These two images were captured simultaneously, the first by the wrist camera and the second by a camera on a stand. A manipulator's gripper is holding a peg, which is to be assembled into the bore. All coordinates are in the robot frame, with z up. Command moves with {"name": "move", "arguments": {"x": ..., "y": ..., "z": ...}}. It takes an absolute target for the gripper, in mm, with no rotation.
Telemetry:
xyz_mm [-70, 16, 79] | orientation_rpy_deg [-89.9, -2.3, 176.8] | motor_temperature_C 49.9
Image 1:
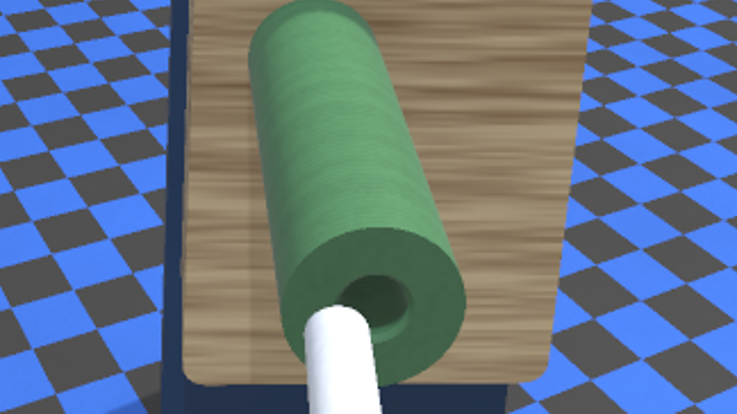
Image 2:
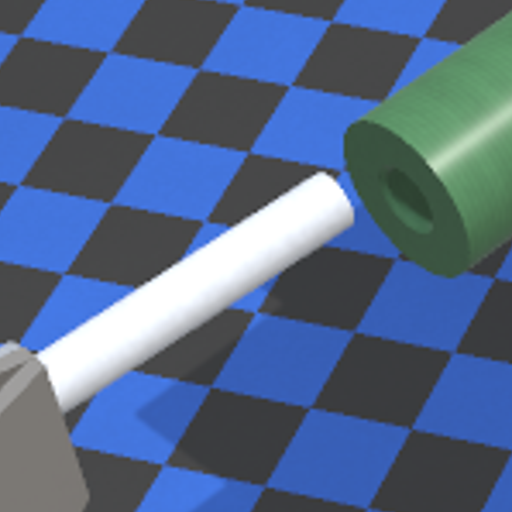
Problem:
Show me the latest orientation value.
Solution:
[-89.9, -2.3, 176.8]

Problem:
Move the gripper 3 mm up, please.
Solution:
{"name": "move", "arguments": {"x": -70, "y": 16, "z": 82}}
